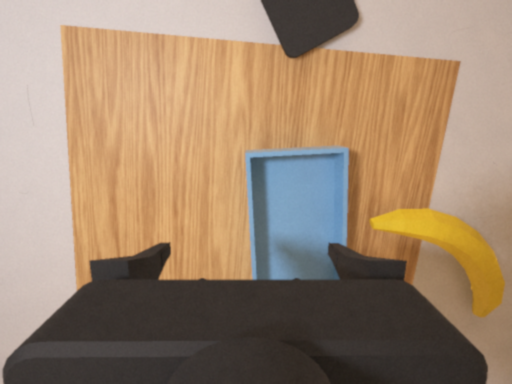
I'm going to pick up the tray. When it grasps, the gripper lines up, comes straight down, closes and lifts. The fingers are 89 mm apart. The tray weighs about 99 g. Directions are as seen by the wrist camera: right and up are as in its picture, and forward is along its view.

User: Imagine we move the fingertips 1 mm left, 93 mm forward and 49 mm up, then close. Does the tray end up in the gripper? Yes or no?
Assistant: No

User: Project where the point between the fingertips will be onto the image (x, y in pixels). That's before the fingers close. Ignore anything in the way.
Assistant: (250, 172)

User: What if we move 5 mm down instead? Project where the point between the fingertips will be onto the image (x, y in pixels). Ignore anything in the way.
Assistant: (249, 256)

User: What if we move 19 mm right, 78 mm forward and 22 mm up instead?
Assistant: (275, 204)

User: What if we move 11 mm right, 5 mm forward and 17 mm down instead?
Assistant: (268, 274)

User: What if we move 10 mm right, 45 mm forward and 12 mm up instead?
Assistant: (264, 219)
